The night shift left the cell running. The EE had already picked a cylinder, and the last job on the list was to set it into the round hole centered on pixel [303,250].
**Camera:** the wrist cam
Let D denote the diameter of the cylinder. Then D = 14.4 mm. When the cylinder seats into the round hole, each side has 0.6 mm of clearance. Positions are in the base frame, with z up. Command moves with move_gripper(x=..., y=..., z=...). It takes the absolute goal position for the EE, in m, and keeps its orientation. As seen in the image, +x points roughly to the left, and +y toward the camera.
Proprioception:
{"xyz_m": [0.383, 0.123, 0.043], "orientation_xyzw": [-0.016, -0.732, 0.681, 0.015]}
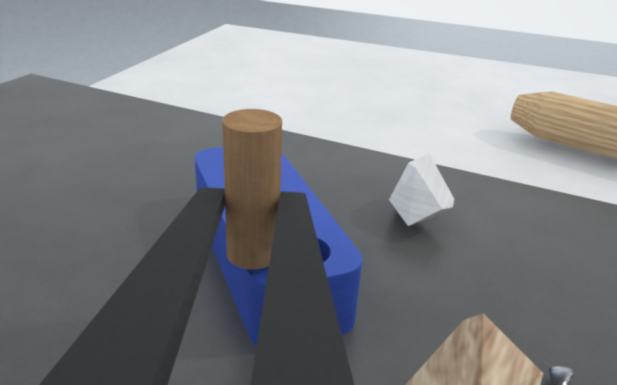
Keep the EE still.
move_gripper(x=0.383, y=0.123, z=0.043)
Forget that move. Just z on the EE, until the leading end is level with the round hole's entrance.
move_gripper(x=0.383, y=0.123, z=0.041)
